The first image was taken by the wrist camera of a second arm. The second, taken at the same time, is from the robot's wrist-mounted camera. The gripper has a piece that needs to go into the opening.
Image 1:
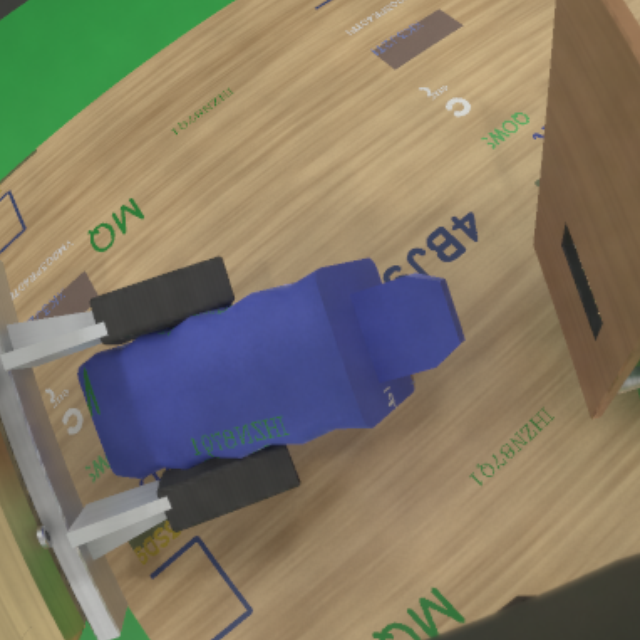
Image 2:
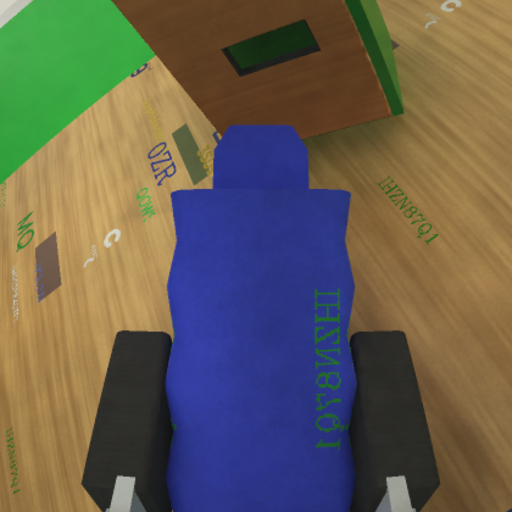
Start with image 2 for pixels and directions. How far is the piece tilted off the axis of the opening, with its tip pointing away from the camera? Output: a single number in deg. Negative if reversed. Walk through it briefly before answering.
If it were straight, the piece would be seen about 46° from end-on
It's seen about 64° from end-on
Its rear end leans 64 - 46 = 18° further from the camera, so its tip points nearer to the camera
Answer: -18
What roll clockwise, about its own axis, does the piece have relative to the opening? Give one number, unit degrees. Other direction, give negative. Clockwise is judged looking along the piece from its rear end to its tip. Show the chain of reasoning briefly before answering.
Across its tip, its midline runs from x=230, y=129 to x=291, y=129
Matched to the opening, that would run from x=234, y=135 to x=288, y=123
So it's rolled about 27° clockwise
Answer: 27
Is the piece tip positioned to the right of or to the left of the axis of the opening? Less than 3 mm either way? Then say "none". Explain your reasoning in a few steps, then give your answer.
Tip at x=260, y=129, opening at x=270, y=49
Gap along the axis ≈ 25.8 mm
Pushed straight in, it lands at x=268, y=54
Its miss has a component of 1.7 px to the left
Scale that way ≈ 4.12 px/mm
Offset = 1.7 / 4.12 = 0.4 mm
Answer: none
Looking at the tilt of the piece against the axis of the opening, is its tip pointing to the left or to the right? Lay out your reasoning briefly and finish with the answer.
Tip at x=260, y=129
50 mm back along its center line: x=260, y=377
If it were straight, that would be at x=238, y=365
The difference has a component of 25.7 px to the right
At about 5.82 px/mm, that's 25.7 / 5.82 = 4.4 mm
Its rear end leans asin(4.4 / 50) = 5° that way, so its tip points to the left
Answer: left
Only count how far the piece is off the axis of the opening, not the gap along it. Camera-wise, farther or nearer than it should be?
Farther
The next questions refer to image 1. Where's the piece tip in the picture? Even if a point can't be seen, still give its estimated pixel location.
x=452, y=310
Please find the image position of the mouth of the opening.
x=580, y=281
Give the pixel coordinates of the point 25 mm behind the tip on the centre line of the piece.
x=342, y=344
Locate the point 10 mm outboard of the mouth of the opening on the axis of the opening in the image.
x=532, y=294
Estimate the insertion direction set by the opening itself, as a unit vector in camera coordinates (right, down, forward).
[0.97, -0.24, 0.07]
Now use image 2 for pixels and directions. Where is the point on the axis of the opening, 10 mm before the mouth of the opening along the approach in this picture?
x=268, y=75
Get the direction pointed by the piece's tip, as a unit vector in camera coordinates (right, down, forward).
[0.00, -0.97, 0.24]
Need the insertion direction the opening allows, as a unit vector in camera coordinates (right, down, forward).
[0.07, -0.85, 0.53]
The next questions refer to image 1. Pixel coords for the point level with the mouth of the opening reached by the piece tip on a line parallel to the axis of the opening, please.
x=578, y=278
